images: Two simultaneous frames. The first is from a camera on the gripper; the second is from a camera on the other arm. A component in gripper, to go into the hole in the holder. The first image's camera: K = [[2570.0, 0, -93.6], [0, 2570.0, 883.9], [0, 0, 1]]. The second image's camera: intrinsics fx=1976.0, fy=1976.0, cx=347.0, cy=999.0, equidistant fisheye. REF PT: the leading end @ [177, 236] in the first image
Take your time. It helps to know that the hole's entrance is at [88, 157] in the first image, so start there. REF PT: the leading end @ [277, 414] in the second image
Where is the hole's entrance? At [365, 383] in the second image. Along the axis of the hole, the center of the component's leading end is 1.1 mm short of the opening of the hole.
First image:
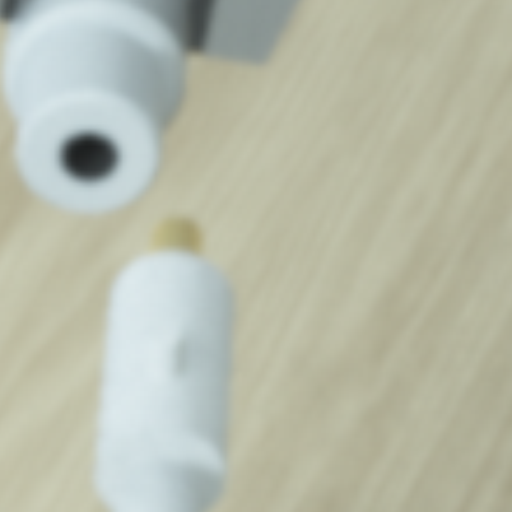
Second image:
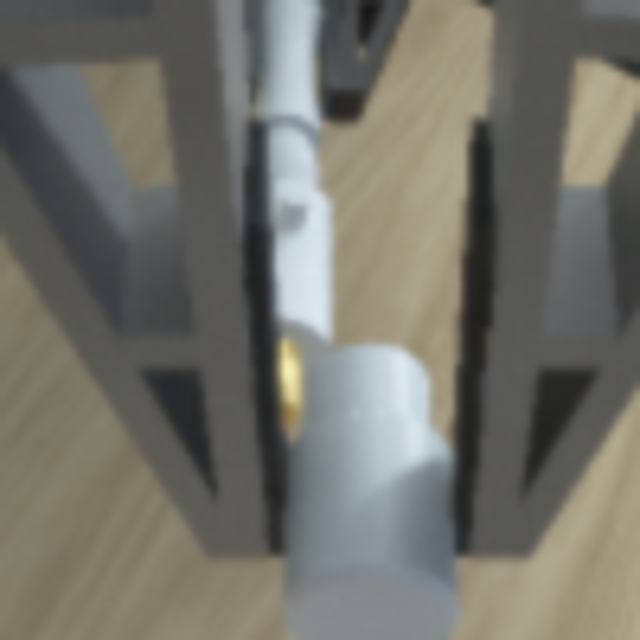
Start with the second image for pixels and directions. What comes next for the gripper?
Move the component 7 mm right and 5 mm to the near side. Then slide it straight in.
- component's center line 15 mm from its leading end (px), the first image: [167, 377]
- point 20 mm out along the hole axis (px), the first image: [73, 345]
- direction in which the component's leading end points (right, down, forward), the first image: [0.11, -0.78, 0.61]
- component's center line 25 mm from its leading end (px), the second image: [283, 212]
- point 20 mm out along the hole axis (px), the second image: [360, 217]
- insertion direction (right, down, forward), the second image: [0.01, 0.91, -0.42]
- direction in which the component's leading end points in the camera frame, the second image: [0.00, 0.91, -0.42]
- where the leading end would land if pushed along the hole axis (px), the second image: [277, 424]
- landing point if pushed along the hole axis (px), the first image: [177, 227]
